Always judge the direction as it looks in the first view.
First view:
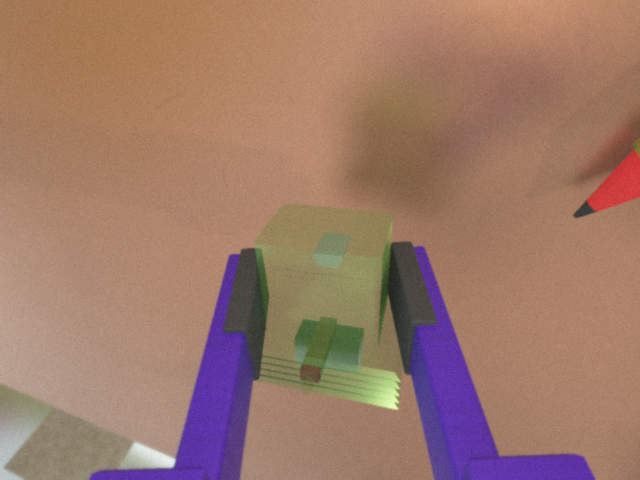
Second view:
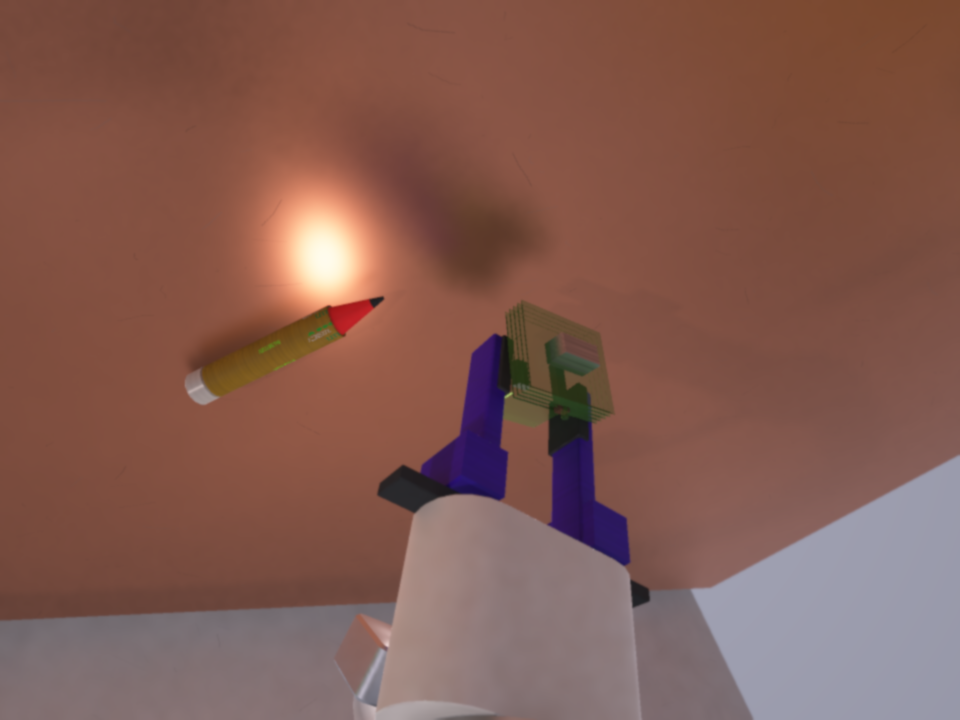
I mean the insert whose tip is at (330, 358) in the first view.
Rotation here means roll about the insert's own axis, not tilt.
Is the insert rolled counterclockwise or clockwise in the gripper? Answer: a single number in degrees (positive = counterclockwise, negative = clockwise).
-15
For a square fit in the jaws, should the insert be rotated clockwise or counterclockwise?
Counterclockwise
